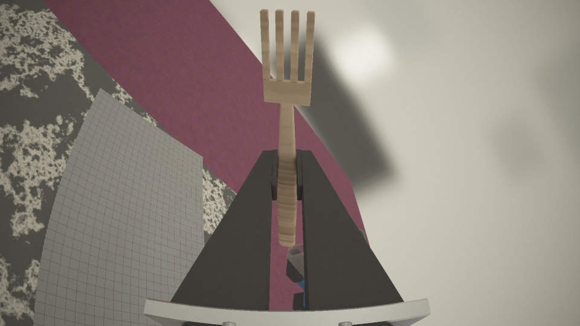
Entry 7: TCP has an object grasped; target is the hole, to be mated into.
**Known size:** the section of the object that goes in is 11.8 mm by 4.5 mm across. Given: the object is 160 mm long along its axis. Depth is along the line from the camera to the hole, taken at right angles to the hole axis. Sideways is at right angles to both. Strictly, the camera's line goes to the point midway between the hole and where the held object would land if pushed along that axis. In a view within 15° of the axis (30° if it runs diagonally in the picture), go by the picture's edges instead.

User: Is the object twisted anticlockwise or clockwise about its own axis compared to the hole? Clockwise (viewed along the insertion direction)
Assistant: Clockwise

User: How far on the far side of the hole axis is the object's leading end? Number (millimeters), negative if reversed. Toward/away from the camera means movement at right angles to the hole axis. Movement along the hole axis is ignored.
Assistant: -2
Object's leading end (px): (286, 245)
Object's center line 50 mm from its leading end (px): (286, 206)
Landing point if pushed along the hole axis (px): (294, 254)
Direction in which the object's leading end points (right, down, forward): [-0.01, 0.70, 0.71]
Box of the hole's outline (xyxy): [289, 244, 307, 254]

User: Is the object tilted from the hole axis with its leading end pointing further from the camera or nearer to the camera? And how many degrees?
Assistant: Further, 26°

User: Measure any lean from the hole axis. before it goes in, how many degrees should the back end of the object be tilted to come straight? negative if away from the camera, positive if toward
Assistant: -26°

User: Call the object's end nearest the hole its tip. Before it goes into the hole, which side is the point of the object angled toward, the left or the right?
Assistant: It's angled toward the left.
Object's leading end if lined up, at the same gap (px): (291, 240)

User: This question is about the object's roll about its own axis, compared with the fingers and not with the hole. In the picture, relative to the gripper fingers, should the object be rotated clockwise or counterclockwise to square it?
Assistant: It should be rotated counterclockwise.

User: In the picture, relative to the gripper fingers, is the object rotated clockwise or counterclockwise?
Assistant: It's rotated clockwise.
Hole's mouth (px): (298, 249)
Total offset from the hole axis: 5 mm
